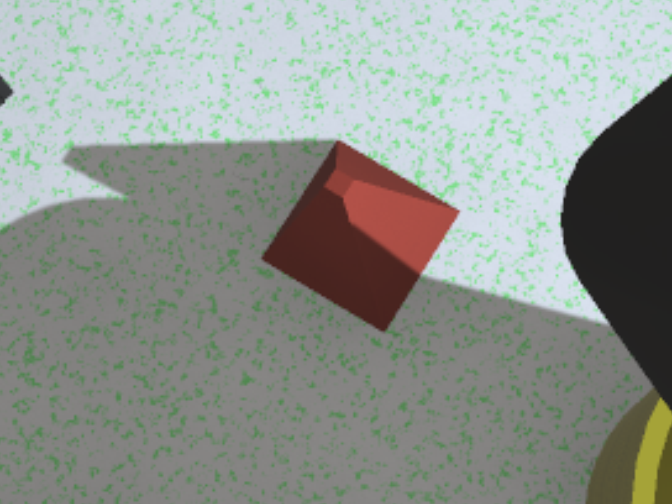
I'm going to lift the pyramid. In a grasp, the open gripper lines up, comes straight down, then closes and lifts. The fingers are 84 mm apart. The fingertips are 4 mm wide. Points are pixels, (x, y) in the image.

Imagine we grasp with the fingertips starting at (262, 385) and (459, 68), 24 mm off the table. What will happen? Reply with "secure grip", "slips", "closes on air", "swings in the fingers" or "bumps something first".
secure grip
